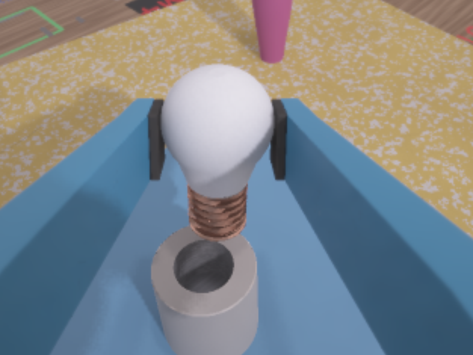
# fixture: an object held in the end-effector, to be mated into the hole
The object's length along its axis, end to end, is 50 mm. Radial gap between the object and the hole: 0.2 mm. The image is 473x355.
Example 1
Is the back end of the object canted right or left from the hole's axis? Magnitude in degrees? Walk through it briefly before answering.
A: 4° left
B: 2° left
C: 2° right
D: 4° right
Bottom at (217, 220)
30 mm back along its center line: (217, 137)
If it were straight, that would be at (210, 145)
The difference has a component of 8.4 px right
At about 3.9 px/mm, that's 8.4 / 3.9 = 2.2 mm
Its back end leans asin(2.2 / 30) = 4° that way, so its bottom points left
Answer: D
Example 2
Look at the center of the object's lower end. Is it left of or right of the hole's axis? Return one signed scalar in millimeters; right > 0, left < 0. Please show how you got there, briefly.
Bottom at (217, 220), hole at (203, 265)
Gap along the axis ≈ 8.4 mm
Pushed straight in, it lands at (219, 238)
Its miss has a component of 18.3 px right
Scale that way ≈ 3.42 px/mm
Offset = 18.3 / 3.42 = 5.4 mm
Answer: 5.4
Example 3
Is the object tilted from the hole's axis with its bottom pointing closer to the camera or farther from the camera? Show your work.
If it were straight, the object would be seen about 38° from end-on
It's seen about 44° from end-on
Its back end leans 44 - 38 = 6° farther from the camera, so its bottom points closer to the camera
Answer: Closer
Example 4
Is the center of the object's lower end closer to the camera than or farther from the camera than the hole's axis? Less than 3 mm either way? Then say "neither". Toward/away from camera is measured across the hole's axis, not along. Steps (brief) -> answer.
Bottom at (217, 220), hole at (203, 265)
Gap along the axis ≈ 8.4 mm
Pushed straight in, it lands at (219, 238)
Its miss has a component of 24.6 px farther from the camera
Scale that way ≈ 2.91 px/mm
Offset = 24.6 / 2.91 = 8.5 mm
Answer: Farther
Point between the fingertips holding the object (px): (217, 129)
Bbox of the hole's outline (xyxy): [173, 239, 233, 293]
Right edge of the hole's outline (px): (233, 261)
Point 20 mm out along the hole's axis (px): (197, 221)
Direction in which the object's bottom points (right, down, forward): [0.00, 0.85, 0.53]
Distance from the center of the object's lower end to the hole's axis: 10.0 mm
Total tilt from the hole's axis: 7°
